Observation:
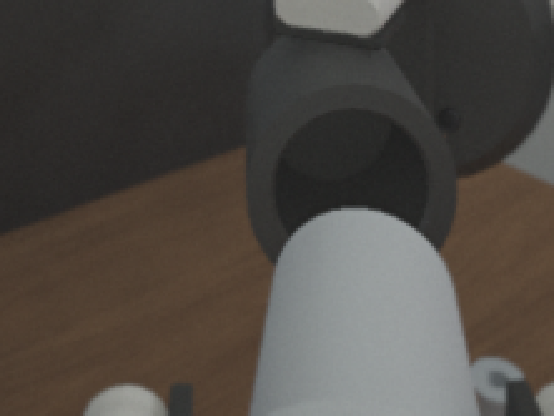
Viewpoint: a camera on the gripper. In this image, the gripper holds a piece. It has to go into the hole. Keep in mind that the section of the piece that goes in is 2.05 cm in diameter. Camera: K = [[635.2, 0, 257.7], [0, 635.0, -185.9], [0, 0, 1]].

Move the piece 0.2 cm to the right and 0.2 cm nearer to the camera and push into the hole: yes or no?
No. Tilt the piece's back end 10 deg to the right, pivoting on its leading end. Then make that move, and slide it straight in.
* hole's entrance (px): (352, 191)
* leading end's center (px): (362, 299)
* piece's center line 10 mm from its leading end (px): (363, 375)
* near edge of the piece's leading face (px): (338, 210)
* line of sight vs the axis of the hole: 31 deg
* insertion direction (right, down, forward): [-0.03, 0.02, 1.00]
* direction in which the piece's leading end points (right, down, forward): [0.15, 0.00, 0.99]
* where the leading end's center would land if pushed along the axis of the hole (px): (340, 211)
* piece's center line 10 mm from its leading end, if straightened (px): (382, 374)
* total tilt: 10 deg
